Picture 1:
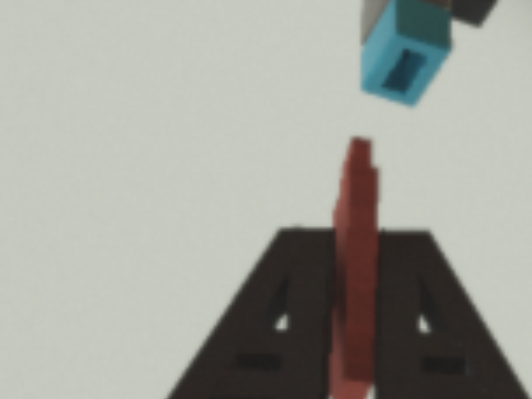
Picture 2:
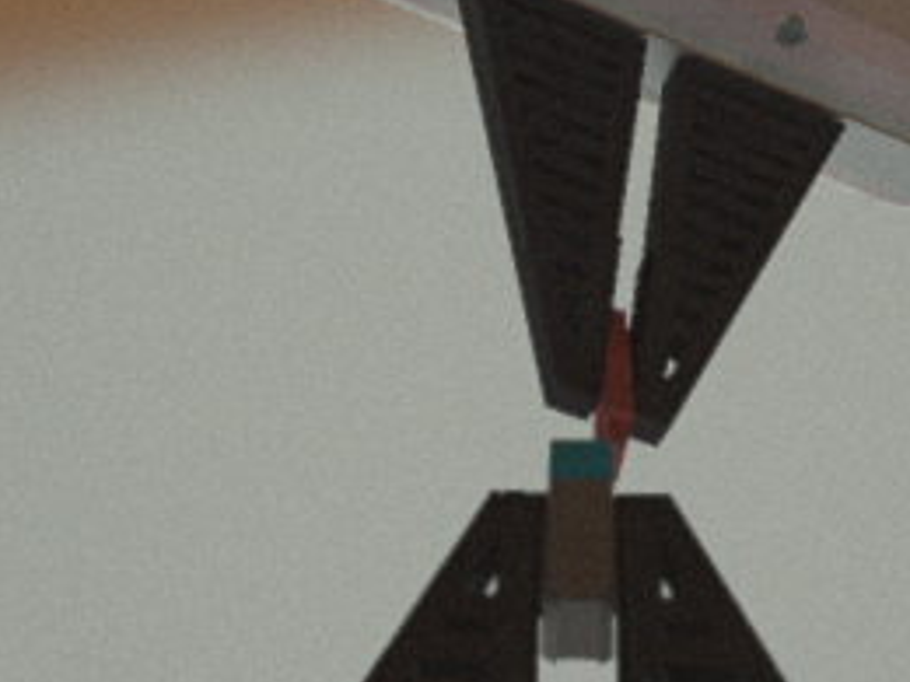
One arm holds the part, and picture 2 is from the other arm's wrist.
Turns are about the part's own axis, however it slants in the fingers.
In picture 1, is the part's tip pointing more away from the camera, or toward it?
Away
